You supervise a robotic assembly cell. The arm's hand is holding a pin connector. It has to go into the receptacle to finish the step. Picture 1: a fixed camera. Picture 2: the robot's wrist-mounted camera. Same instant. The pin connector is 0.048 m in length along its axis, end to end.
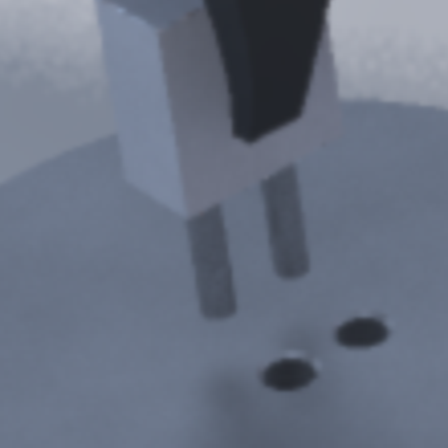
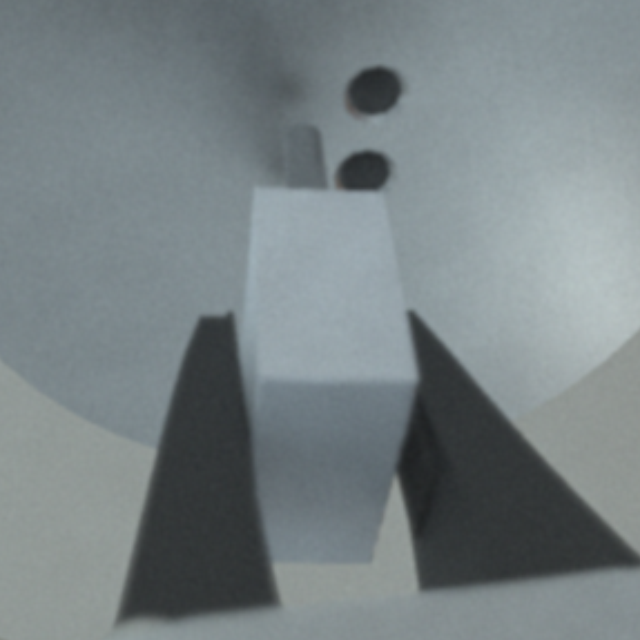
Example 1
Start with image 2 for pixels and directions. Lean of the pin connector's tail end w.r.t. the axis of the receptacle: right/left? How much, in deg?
Left, 3°
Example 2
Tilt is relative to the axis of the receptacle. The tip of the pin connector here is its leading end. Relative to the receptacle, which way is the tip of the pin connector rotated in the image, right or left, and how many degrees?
Right, 3 degrees
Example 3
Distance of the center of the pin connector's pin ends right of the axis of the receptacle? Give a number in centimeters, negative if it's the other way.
-1.0
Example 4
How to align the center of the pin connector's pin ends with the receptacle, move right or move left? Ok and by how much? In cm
Right, 1.0 cm
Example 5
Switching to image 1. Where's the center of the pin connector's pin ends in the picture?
(255, 289)
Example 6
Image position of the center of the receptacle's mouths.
(325, 349)
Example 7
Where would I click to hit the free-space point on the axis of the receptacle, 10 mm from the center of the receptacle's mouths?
(318, 287)
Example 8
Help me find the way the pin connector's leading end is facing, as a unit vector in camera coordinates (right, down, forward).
[0.13, 0.84, 0.52]
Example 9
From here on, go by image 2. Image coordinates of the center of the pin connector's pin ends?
(298, 182)
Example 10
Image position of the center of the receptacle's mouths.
(370, 136)
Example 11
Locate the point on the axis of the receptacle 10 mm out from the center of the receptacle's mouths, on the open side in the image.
(383, 180)
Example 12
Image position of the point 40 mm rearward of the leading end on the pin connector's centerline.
(316, 419)
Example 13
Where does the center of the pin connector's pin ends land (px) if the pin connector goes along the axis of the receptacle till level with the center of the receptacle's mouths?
(293, 155)
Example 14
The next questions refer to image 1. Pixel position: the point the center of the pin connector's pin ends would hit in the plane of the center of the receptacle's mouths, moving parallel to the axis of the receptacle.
(260, 327)
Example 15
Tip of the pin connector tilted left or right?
Right
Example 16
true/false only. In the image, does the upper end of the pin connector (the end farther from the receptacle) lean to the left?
true
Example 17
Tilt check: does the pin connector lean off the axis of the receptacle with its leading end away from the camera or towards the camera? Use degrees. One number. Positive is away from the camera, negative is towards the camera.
-2
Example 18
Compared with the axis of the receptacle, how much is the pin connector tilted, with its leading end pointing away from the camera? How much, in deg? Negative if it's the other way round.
-2
